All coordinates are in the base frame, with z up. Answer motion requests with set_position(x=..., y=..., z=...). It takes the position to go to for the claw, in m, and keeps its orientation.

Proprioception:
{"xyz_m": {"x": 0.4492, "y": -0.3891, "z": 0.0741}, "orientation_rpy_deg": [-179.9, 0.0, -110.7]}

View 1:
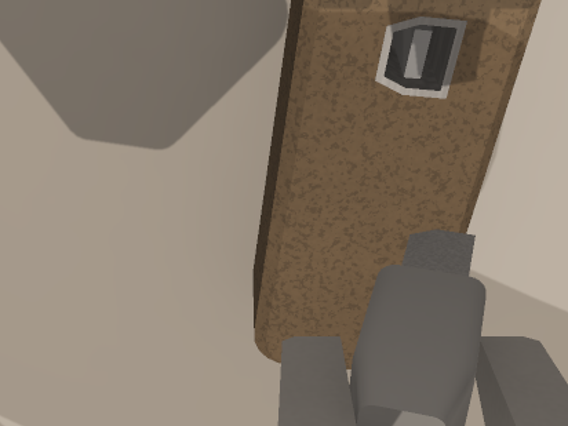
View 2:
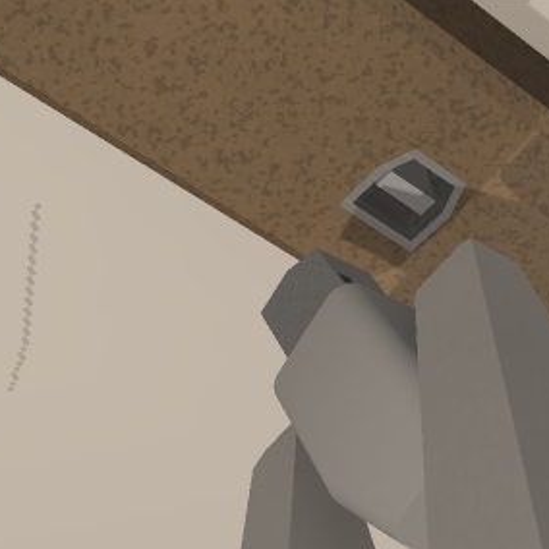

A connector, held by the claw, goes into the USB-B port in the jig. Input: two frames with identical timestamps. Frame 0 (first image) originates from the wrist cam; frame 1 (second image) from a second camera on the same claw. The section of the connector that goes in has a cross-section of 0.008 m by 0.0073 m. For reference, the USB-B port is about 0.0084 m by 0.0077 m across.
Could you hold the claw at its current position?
set_position(x=0.4492, y=-0.3891, z=0.0741)
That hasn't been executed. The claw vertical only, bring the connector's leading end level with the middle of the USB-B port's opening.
set_position(x=0.4492, y=-0.3891, z=0.0505)
